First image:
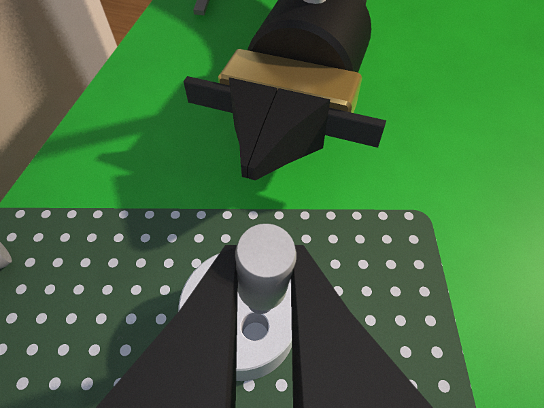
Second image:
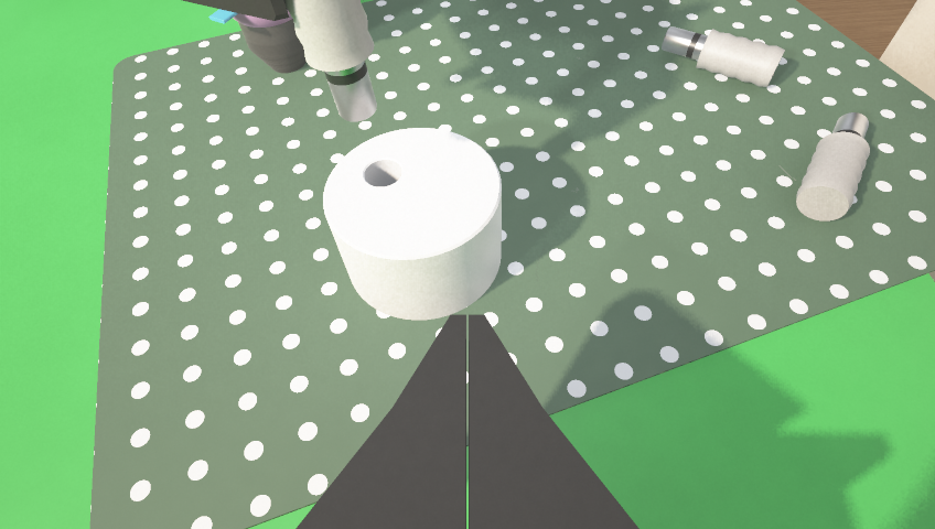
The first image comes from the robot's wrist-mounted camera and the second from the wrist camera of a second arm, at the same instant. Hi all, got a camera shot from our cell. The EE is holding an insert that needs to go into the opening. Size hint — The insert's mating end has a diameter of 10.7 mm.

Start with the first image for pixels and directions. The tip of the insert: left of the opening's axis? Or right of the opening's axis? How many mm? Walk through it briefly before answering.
Leading end at (260, 300), opening at (254, 326)
Gap along the axis ≈ 27.9 mm
Pushed straight in, it lands at (261, 319)
Its miss has a component of 6.4 px right
Scale that way ≈ 2.24 px/mm
Offset = 6.4 / 2.24 = 2.9 mm
Final answer: right, 2.9 mm
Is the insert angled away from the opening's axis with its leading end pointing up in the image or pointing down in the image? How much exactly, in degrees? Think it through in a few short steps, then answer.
Leading end at (260, 300)
30 mm back along its center line: (263, 273)
If it were straight, that would be at (259, 272)
The difference has a component of 1.3 px down in the image
At about 2.97 px/mm, that's 1.3 / 2.97 = 0.4 mm
Its top leans asin(0.4 / 30) = 1° that way, so its leading end points up in the image
Final answer: up, 1 degree
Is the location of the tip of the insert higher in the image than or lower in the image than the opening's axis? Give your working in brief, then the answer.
Leading end at (260, 300), opening at (254, 326)
Gap along the axis ≈ 27.9 mm
Pushed straight in, it lands at (261, 319)
Its miss has a component of 7.0 px up in the image
Scale that way ≈ 2.27 px/mm
Offset = 7.0 / 2.27 = 3.1 mm
Final answer: higher
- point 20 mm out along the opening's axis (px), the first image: (253, 314)
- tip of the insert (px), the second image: (358, 109)
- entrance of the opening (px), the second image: (382, 172)
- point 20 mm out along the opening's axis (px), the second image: (371, 122)
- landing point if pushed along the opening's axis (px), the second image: (376, 180)
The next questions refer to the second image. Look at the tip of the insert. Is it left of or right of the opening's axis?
left
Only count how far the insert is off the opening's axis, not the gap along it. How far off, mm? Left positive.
2.6 mm
